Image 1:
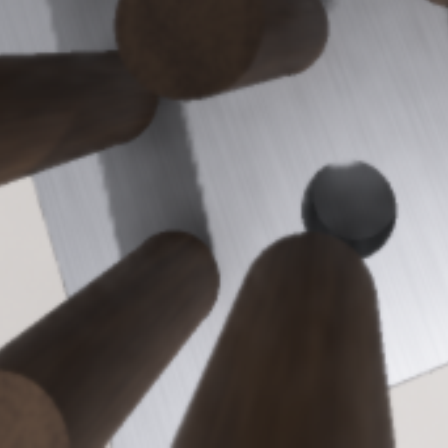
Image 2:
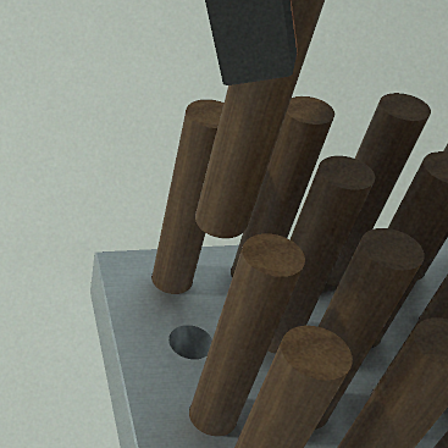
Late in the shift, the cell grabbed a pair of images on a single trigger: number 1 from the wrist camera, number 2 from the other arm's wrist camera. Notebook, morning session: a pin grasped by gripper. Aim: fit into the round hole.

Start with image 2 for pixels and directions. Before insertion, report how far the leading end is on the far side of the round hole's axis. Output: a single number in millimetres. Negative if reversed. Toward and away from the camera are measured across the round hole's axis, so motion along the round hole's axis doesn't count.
0.4
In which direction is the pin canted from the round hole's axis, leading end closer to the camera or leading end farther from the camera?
farther
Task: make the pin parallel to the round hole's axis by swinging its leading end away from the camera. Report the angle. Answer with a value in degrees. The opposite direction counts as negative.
-4.0
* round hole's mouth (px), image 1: [348, 209]
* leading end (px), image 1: [308, 306]
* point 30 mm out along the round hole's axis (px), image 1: [326, 262]
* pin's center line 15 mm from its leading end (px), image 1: [300, 362]
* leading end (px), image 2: [221, 219]
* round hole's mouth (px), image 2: [191, 341]
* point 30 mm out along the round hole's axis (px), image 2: [215, 259]
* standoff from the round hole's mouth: 41.4 mm
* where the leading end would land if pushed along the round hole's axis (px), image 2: [187, 339]
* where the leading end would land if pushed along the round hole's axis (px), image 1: [345, 219]
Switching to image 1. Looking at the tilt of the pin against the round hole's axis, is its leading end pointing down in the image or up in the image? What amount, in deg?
0.3° down
